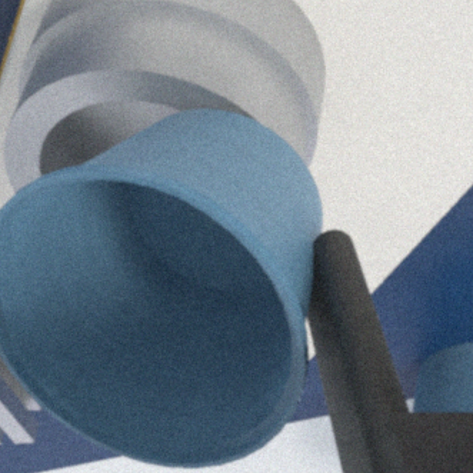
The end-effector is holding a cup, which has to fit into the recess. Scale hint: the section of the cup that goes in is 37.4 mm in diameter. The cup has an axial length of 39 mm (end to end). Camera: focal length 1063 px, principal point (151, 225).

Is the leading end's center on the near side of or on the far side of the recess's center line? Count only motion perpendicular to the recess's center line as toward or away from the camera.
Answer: Near side
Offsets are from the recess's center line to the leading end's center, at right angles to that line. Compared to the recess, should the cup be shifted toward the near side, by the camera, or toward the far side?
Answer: Toward the far side, 6.8 mm.
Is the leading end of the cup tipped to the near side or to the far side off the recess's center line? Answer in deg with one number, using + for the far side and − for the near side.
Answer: 14.6
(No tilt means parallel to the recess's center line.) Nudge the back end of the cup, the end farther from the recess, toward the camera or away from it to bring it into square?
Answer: Away from it
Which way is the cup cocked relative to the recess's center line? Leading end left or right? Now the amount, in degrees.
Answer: Right, 13.9°
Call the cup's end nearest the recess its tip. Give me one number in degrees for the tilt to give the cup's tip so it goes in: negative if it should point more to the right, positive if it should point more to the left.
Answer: +13.9°
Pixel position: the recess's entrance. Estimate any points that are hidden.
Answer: (147, 184)
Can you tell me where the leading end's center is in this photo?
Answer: (220, 205)
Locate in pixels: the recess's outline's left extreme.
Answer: (39, 157)
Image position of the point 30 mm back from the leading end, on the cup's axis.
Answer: (155, 296)
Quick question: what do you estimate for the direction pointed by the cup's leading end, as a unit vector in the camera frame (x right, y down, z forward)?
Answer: [0.39, -0.49, 0.78]
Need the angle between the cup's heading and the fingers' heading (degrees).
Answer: 23.0°
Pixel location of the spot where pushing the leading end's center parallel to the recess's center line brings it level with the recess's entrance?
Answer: (226, 178)
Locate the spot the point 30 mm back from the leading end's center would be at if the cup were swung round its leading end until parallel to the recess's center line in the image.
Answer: (190, 342)
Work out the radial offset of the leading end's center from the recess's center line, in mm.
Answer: 15.4 mm
